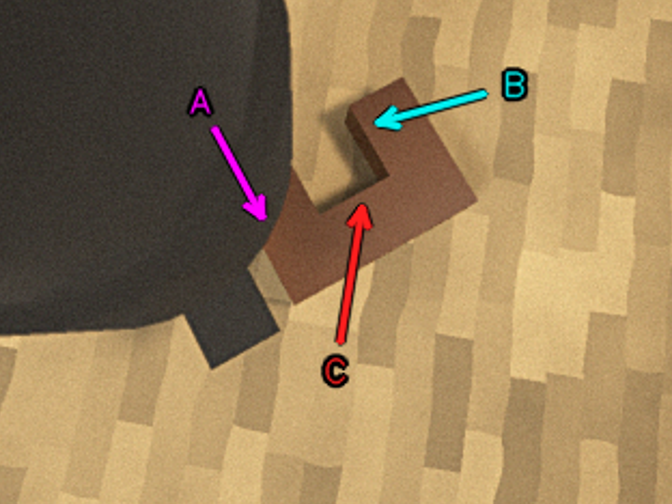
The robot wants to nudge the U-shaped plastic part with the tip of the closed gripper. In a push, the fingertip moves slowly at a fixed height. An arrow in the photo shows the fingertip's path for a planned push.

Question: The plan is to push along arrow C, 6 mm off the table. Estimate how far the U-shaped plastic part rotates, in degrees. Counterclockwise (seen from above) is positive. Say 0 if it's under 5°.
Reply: 0
